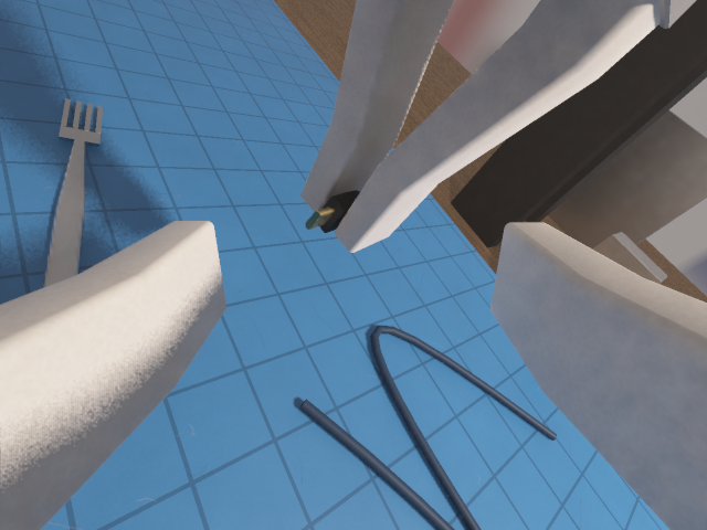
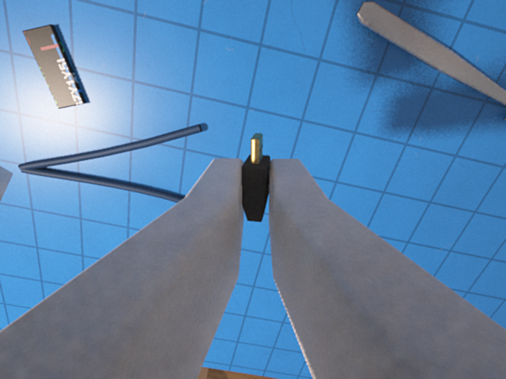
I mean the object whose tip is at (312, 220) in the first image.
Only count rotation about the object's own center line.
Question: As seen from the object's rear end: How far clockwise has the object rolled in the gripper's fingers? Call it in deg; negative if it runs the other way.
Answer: -9.1
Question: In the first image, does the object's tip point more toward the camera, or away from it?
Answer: Toward
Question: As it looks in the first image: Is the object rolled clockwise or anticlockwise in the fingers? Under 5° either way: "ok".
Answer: Clockwise
